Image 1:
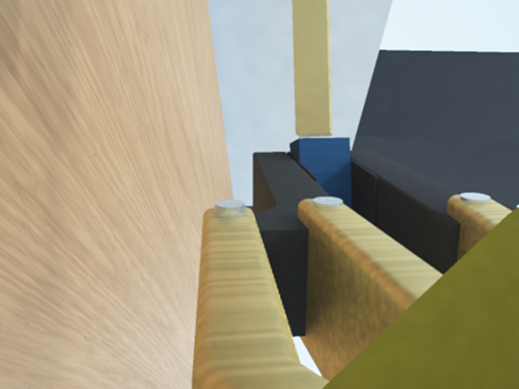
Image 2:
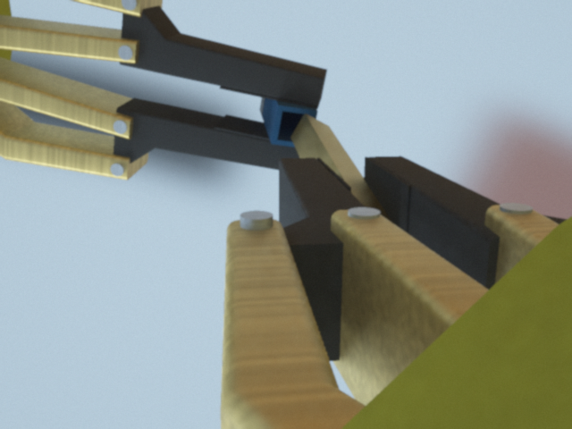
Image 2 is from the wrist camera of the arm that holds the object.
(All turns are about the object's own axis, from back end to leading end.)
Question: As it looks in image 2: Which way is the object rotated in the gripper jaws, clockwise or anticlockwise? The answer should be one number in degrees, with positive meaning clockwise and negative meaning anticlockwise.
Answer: 28
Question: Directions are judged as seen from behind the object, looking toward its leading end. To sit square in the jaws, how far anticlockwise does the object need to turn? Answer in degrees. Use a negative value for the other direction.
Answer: 28
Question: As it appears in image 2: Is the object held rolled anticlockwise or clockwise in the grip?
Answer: clockwise
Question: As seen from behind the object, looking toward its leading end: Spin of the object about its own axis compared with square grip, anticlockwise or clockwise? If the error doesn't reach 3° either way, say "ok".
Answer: clockwise
